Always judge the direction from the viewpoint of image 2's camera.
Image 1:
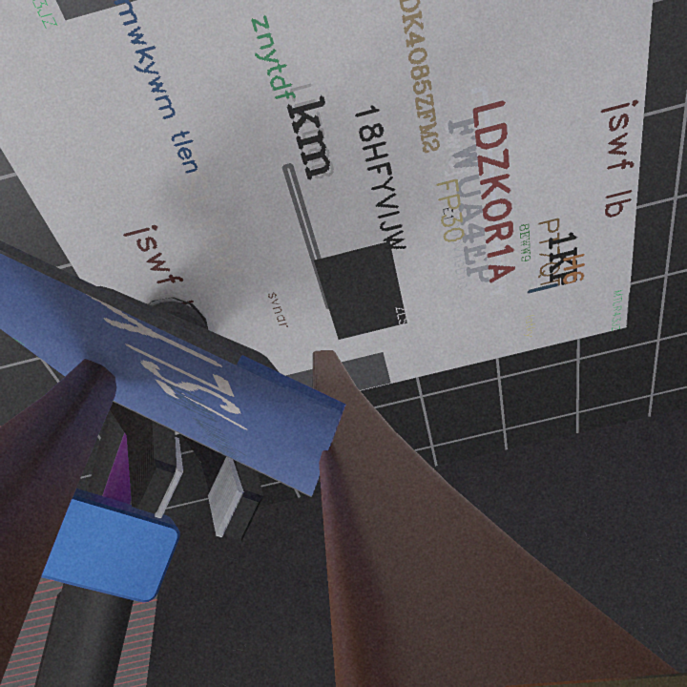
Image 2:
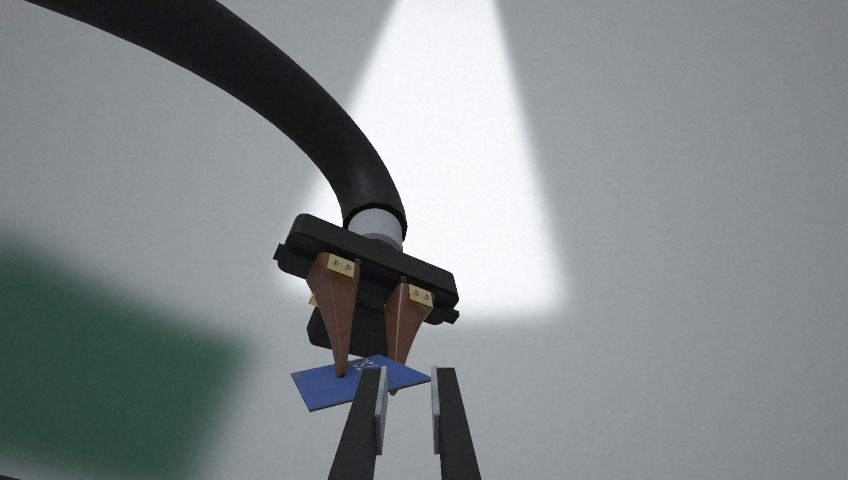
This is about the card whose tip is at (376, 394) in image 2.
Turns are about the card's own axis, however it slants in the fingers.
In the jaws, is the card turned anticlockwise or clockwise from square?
Anticlockwise
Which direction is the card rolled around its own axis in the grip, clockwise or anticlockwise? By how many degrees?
Anticlockwise, 27.6 degrees
